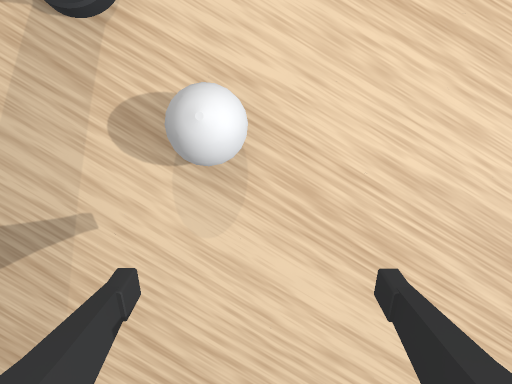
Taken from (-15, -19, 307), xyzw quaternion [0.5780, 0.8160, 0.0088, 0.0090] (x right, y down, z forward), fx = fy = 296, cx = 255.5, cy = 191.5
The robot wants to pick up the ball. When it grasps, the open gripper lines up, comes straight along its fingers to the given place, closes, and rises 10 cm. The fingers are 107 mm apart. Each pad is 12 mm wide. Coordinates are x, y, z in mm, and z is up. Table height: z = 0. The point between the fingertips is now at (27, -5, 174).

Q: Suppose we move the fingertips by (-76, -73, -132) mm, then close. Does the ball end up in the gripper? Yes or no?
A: Yes

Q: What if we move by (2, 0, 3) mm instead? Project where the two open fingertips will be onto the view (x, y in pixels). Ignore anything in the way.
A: (134, 288) and (375, 288)

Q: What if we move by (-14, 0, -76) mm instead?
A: (188, 227) and (339, 227)

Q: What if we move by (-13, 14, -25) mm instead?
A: (190, 252) and (388, 253)

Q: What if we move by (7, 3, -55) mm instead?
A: (175, 265) and (342, 265)

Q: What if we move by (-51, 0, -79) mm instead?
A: (206, 179) and (355, 179)

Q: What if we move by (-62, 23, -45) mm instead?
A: (239, 173) and (417, 173)

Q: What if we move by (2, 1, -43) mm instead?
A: (168, 261) and (347, 261)

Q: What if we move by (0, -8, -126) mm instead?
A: (187, 231) and (309, 231)
